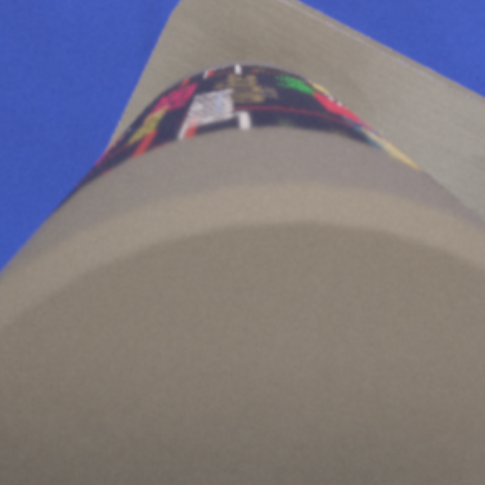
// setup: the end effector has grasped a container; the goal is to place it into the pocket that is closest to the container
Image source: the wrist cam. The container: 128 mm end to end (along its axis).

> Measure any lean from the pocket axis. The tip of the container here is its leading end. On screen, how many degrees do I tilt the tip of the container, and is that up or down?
3°, up

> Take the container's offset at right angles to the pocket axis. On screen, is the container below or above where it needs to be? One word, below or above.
above

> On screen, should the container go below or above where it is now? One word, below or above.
below

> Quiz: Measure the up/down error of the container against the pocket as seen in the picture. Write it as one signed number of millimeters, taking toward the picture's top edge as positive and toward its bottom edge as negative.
+0.9 mm

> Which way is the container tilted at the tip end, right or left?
Left

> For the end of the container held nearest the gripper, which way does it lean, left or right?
right

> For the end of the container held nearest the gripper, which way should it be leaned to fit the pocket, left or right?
left

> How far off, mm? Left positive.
7.3 mm

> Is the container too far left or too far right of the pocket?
left

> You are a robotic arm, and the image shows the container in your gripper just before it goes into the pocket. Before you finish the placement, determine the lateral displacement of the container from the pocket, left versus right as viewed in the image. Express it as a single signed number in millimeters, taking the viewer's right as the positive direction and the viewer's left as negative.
-7.3 mm
